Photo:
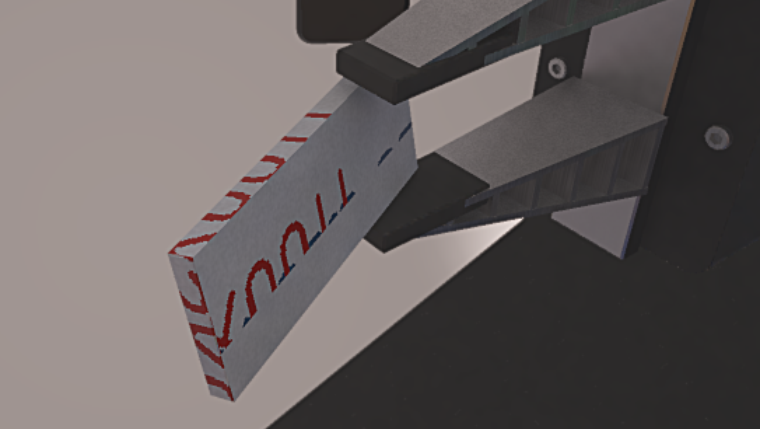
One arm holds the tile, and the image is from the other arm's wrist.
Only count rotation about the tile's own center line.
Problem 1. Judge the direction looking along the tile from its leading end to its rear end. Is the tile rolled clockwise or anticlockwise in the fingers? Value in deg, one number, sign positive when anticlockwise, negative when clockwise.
11.2
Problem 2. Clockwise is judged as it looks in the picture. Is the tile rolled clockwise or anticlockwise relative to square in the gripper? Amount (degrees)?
11.2° anticlockwise
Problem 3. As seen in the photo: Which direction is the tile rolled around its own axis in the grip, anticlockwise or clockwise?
anticlockwise
